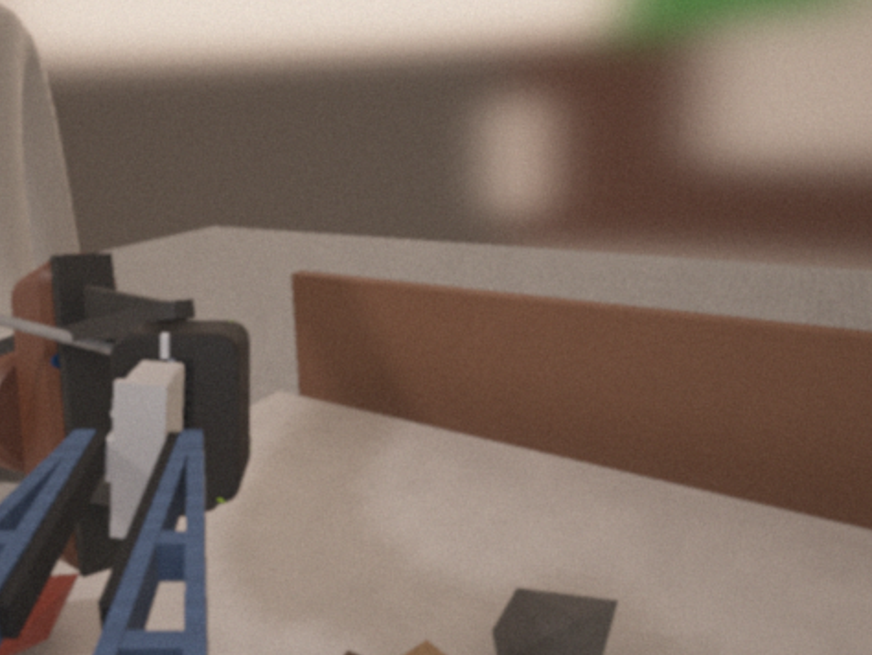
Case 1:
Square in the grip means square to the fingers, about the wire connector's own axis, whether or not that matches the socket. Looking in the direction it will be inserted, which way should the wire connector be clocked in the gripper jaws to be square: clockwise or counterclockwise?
Counterclockwise

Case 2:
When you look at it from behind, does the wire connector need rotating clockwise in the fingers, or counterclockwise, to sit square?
counterclockwise

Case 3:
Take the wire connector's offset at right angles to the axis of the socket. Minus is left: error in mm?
4 mm

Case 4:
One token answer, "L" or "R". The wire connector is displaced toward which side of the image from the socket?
R

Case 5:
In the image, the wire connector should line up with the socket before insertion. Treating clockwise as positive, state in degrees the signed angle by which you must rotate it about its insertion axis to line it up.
-3.9°

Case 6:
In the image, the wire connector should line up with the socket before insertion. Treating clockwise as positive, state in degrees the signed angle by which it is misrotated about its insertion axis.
+3.9°

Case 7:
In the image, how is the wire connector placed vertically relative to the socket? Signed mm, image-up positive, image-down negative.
+6 mm

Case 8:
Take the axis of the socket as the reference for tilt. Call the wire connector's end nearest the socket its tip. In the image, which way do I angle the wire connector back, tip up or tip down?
Tip down

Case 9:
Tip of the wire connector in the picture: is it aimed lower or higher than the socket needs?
higher
